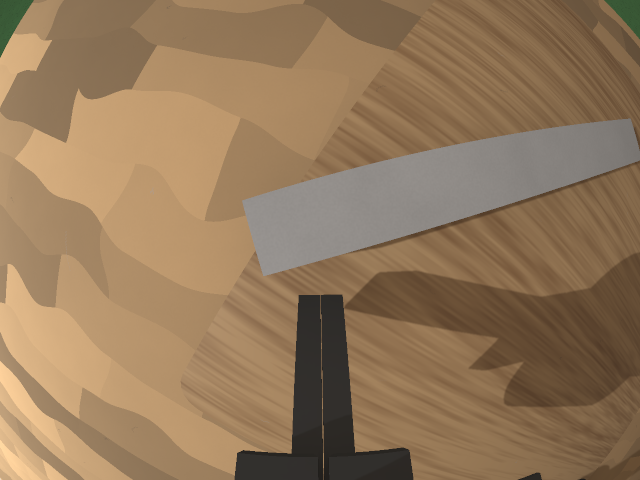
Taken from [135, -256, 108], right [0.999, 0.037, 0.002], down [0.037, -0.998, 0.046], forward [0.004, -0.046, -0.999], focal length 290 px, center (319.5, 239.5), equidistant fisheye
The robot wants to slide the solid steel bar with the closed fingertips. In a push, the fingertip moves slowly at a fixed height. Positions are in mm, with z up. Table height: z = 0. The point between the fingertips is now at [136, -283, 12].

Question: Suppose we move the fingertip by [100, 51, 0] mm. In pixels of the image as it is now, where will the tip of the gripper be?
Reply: [556, 182]

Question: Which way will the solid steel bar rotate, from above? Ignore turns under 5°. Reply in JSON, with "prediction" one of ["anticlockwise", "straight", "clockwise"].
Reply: {"prediction": "straight"}
